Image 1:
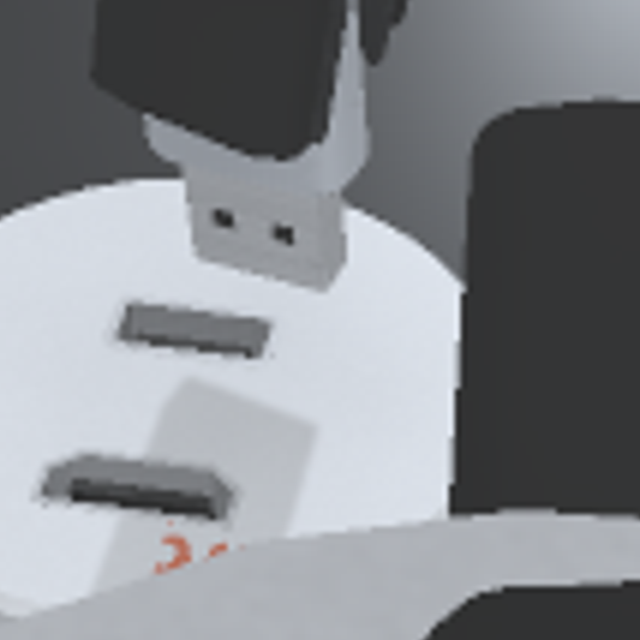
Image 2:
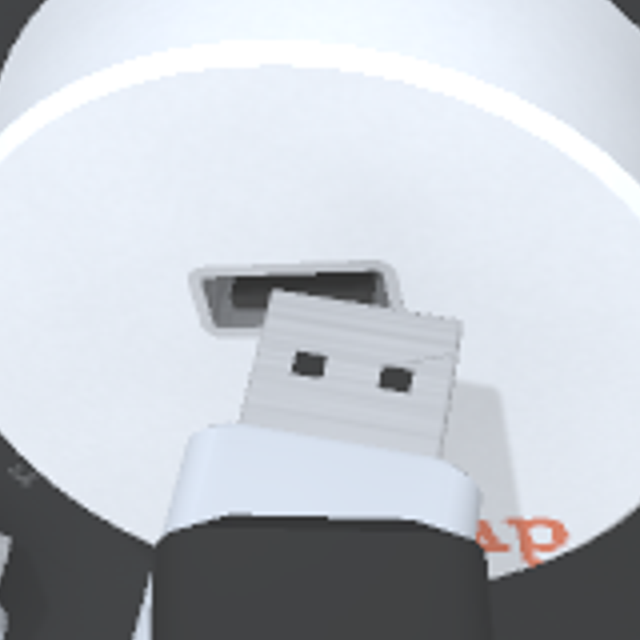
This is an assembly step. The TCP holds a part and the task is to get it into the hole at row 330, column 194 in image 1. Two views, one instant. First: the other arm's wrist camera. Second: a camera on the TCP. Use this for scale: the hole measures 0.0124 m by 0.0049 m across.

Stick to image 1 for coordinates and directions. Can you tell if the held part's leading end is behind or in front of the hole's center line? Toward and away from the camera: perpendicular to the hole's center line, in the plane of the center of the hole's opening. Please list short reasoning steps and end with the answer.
Image 1: tip at [271, 259], hole at [194, 330]
Image 2: tip at [365, 325], hole at [296, 299]
Let g be the gap along the axis, d the offset away from image 1's camera, and s the offset to the right in image 1
s ≈ 6.5 mm
In image 1 it looks 5.4 mm out along the axis: 0.74 g + 0.67 d - 0.01 s = 5.4
In image 2 it looks 0.7 mm out along the axis: 0.72 g - 0.59 d - 0.38 s = 0.7
Solving: g = 5.8 mm, d = 1.7 mm
Final answer: behind

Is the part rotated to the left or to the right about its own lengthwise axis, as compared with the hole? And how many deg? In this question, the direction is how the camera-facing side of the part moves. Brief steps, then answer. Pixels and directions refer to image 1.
Across its tip, its midline runs from [205, 242] to [338, 277]
Matched to the hole, that would run from [199, 254] to [343, 265]
So it's rolled about 13° to the left
Final answer: left, 13 deg

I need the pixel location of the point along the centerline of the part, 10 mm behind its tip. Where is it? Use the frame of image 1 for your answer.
[260, 168]

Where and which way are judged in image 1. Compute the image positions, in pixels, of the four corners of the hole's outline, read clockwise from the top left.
[128, 302], [274, 320], [261, 359], [113, 341]

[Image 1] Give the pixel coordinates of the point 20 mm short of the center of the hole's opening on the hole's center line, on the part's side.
[184, 140]

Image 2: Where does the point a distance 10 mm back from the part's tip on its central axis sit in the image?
[338, 450]

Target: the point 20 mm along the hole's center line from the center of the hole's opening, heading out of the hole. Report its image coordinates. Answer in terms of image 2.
[250, 535]

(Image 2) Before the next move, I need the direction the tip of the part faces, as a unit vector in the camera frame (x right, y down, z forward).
[0.22, -0.72, 0.66]

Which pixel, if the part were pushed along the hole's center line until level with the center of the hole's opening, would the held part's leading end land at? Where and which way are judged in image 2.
[375, 260]

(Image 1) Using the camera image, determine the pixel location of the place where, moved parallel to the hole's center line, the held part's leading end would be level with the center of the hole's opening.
[272, 313]
